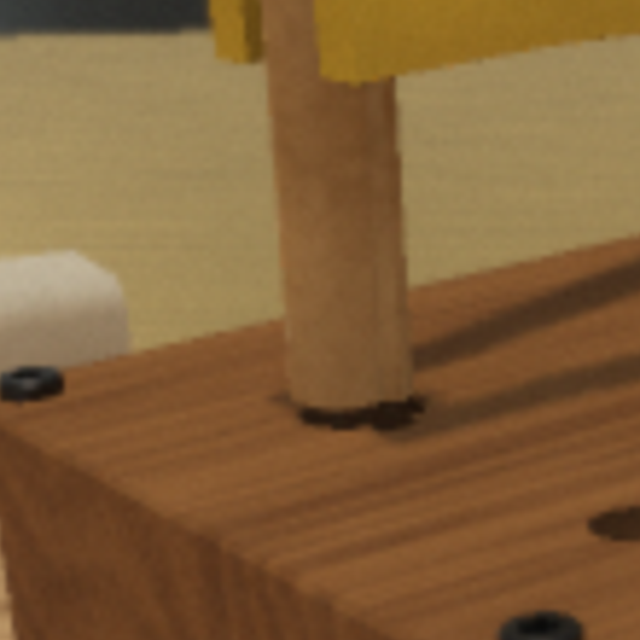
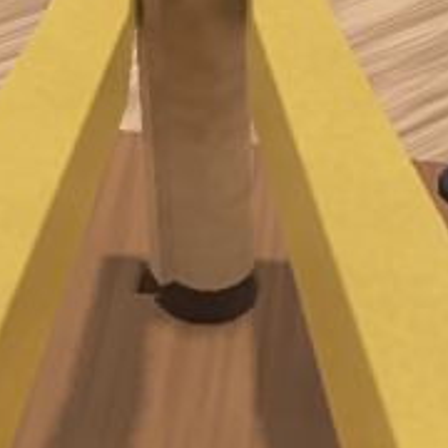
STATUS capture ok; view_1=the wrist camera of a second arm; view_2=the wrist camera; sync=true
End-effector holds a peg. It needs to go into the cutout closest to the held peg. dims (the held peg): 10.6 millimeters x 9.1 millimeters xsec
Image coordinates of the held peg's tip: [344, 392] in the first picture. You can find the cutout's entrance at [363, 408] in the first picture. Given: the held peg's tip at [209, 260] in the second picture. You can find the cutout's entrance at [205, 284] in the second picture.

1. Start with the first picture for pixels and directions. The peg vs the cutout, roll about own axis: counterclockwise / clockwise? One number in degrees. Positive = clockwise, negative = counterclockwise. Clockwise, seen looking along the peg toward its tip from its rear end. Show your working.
Across its tip, its midline runs from [288, 386] to [400, 398]
Matched to the cutout, that would run from [313, 375] to [375, 409]
So it's rolled about 34° counterclockwise
Final answer: -34

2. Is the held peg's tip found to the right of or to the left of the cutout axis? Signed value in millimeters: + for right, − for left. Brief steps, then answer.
Tip at [344, 392], cutout at [363, 408]
Gap along the axis ≈ 1.8 mm
Pushed straight in, it lands at [346, 412]
Its miss has a component of 17.2 px left
Scale that way ≈ 11.67 px/mm
Offset = 17.2 / 11.67 = 1.5 mm
Final answer: -1.5

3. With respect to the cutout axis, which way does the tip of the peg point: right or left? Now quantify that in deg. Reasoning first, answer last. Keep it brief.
Tip at [344, 392]
20 mm back along its center line: [328, 165]
If it were straight, that would be at [320, 162]
The difference has a component of 7.9 px right
At about 12.14 px/mm, that's 7.9 / 12.14 = 0.7 mm
Its rear end leans asin(0.7 / 20) = 2° that way, so its tip points left
Final answer: 2 degrees left

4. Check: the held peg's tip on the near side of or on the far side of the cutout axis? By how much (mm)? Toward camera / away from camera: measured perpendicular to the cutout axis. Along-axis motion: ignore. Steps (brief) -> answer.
The first picture: tip at [344, 392], cutout at [363, 408]
The second picture: tip at [209, 260], cutout at [205, 284]
Let g be the gap along the axis, d the offset away from the first picture's camera, and s the offset to the right in the first picture
s ≈ -1.5 mm
In the first picture it looks 1.6 mm out along the axis: 0.95 g + 0.3 d = 1.6
In the second picture it looks 0.4 mm across the axis (right is positive): 0.83 d - 0.56 s = 0.4
Solving: g = 1.9 mm, d = -0.5 mm
Final answer: 0.5 mm to the near side

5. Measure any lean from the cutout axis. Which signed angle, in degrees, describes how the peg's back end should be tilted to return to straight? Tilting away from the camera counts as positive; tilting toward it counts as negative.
+3°

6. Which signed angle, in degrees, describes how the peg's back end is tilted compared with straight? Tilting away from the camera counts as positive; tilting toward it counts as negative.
-3°
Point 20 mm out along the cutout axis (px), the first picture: [340, 181]
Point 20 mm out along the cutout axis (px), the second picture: [211, 120]
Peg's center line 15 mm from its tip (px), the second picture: [204, 137]
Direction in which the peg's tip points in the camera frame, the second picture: [0.04, 0.91, 0.42]
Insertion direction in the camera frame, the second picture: [-0.02, 0.90, 0.43]
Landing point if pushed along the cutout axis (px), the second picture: [209, 274]

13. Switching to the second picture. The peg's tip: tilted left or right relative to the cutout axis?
Right

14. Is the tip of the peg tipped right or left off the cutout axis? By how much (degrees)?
4 degrees right
